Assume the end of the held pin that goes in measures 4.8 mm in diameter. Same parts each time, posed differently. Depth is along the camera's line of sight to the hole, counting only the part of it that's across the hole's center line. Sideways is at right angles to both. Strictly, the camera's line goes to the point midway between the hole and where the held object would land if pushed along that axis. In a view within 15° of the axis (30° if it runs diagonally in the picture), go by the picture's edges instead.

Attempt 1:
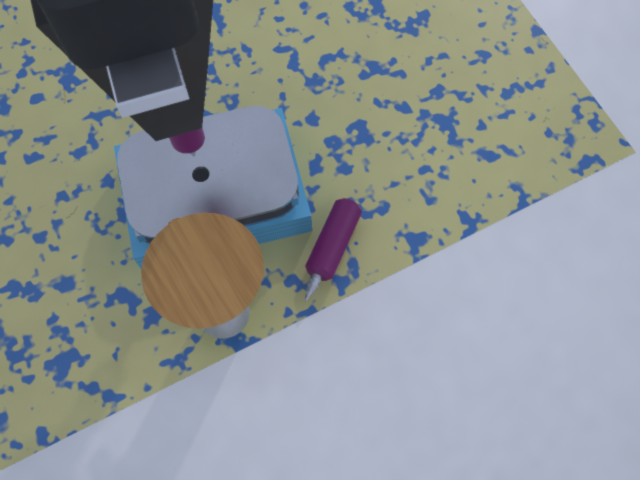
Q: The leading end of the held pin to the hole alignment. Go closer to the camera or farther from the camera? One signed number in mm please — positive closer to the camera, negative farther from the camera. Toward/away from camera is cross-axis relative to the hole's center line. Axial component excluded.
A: 0.0

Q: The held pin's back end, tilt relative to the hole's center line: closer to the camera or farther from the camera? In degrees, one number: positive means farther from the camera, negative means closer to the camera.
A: 0.0

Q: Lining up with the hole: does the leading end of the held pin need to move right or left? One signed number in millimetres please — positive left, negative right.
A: 0.0
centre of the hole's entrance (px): [200, 174]
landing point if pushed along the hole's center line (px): [200, 174]
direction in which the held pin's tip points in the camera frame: [0.02, 0.37, 0.93]

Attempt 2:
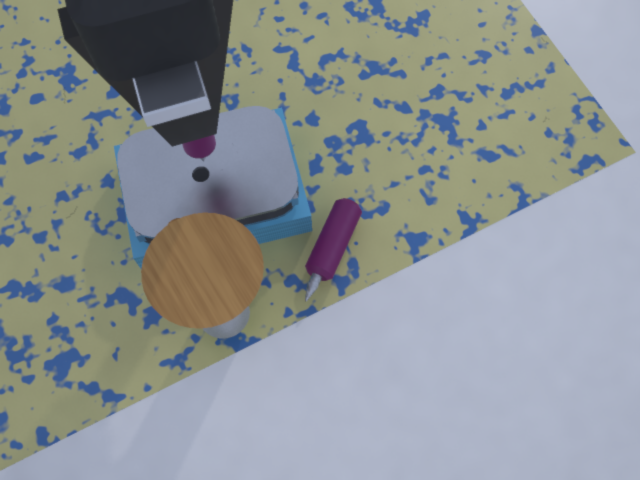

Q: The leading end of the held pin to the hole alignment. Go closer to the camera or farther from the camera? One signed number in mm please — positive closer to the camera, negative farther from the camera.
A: 1.8

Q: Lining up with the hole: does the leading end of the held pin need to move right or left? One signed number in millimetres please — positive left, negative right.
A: 3.0
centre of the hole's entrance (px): [200, 174]
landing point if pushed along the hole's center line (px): [206, 168]
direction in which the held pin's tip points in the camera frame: [-0.02, 0.37, 0.93]

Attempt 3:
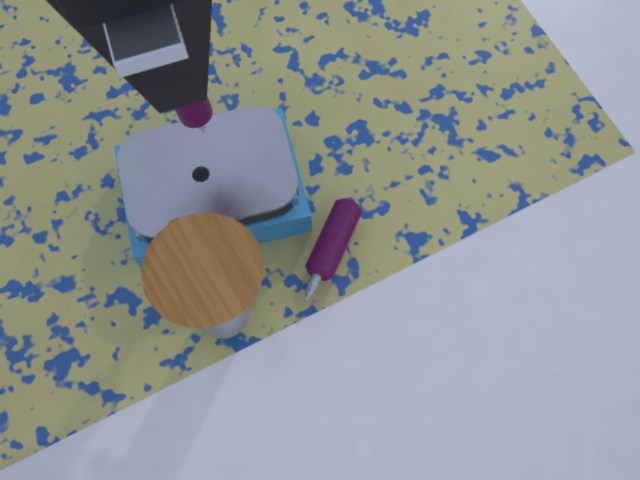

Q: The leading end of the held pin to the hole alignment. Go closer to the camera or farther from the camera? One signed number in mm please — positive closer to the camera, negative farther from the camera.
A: 4.7

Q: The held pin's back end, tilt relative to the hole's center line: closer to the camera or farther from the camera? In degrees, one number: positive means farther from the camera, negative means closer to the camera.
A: 1.3

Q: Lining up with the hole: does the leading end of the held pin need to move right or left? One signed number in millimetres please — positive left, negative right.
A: 6.9
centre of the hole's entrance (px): [200, 174]
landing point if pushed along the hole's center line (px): [212, 160]
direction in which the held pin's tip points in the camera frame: [0.08, 0.37, 0.93]
